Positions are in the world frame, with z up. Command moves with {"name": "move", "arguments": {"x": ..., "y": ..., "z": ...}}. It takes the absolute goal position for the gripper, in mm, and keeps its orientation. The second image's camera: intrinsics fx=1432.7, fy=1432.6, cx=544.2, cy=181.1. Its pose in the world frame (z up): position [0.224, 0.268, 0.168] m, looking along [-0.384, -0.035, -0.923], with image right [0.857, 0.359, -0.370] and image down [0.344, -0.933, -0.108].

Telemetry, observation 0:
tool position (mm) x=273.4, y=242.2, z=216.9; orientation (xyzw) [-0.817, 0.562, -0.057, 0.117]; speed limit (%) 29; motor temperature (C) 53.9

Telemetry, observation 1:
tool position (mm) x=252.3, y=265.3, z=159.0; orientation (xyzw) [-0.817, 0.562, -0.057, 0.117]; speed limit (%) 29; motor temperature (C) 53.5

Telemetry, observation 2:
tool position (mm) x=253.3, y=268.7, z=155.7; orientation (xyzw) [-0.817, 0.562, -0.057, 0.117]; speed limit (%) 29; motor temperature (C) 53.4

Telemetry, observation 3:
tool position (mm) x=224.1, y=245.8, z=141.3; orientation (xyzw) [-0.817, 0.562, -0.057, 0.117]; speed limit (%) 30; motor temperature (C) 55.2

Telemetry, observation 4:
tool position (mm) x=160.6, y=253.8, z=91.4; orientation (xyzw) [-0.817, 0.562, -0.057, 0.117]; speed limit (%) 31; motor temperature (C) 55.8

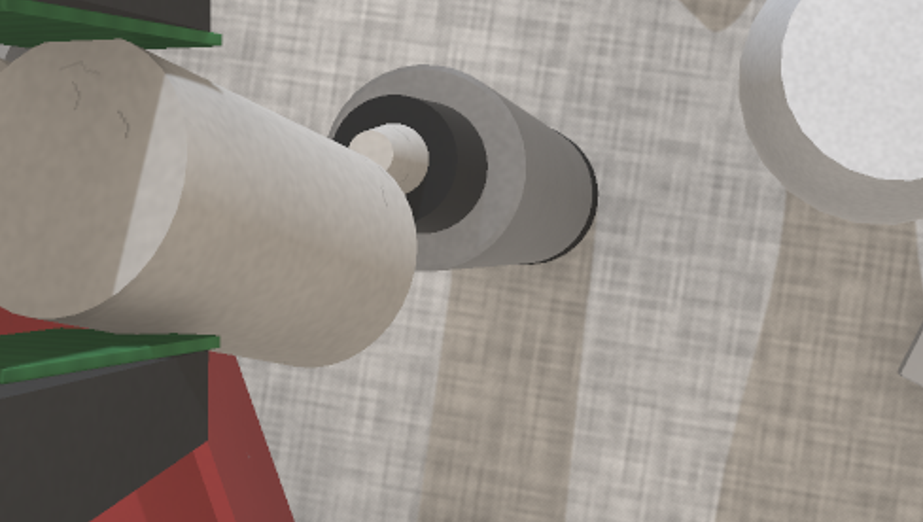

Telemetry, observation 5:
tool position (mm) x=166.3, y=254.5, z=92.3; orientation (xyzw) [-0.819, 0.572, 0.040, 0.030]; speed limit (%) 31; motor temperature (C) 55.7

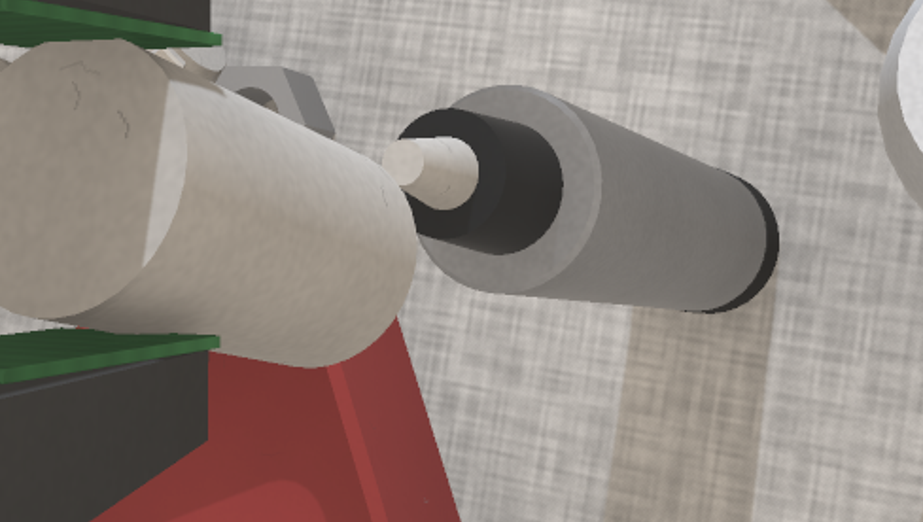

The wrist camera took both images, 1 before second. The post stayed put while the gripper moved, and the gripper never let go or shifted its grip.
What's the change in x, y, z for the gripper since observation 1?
x=-86.0, y=-10.8, z=-66.7

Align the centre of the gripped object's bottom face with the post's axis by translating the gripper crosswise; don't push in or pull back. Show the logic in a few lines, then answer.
Now at x=166.3, y=254.5, z=92.3
Move by x=-2.2, y=8.7, z=0.0
x: 166.3 - 2.2 = 164.1
y: 254.5 + 8.7 = 263.2
z: 92.3 + 0.0 = 92.3
Final answer: {"name": "move", "arguments": {"x": 164.1, "y": 263.2, "z": 92.3}}

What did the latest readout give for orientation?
[-0.819, 0.572, 0.040, 0.030]
